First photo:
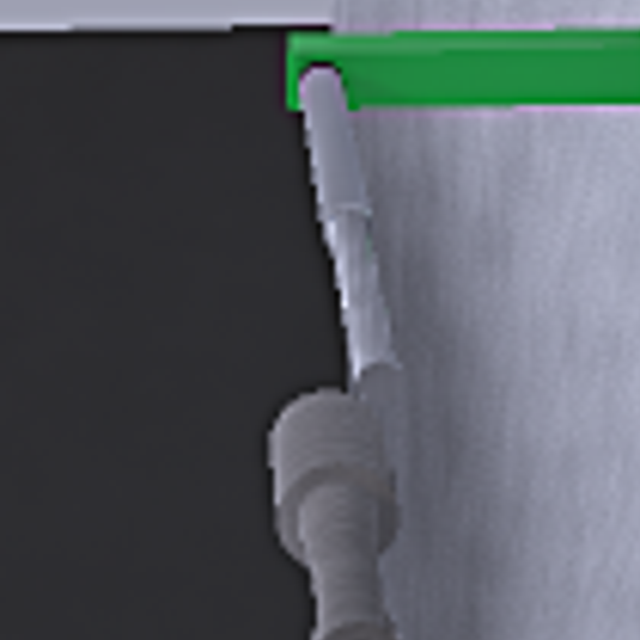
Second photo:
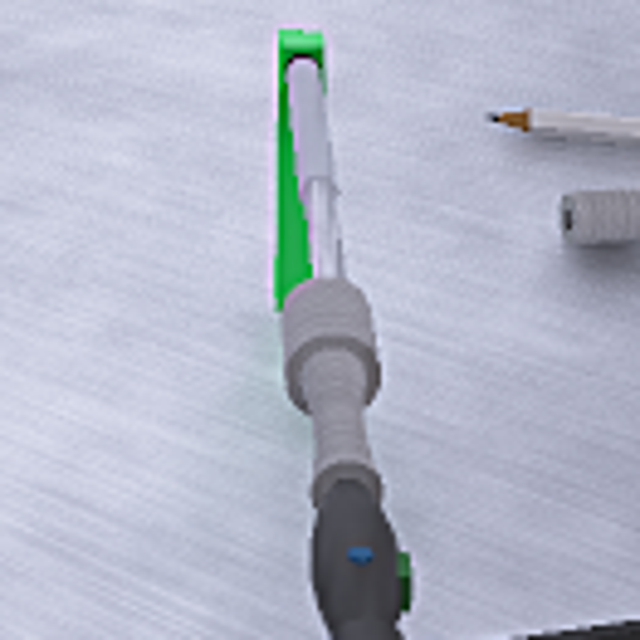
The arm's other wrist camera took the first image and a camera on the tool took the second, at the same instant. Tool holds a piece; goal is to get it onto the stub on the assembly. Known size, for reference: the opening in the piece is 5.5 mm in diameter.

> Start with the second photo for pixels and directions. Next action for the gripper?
Shift the piece 1.3 mm right and 6.8 mm away from the camera. Then slide it straight on.
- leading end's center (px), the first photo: x=327, y=443
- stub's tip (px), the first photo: x=378, y=382
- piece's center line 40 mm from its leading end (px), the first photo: x=351, y=617
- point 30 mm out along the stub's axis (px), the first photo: x=401, y=496
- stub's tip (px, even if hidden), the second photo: x=335, y=324
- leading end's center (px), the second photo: x=325, y=316
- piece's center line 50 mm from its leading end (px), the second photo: x=347, y=498
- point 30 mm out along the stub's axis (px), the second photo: x=348, y=421
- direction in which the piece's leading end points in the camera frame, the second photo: [-0.03, -0.50, 0.87]
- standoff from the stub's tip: 11.4 mm
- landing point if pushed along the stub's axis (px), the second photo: x=321, y=283
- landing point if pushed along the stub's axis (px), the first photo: x=322, y=402
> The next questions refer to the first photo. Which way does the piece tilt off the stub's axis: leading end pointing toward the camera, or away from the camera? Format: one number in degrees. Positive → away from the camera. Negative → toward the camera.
0
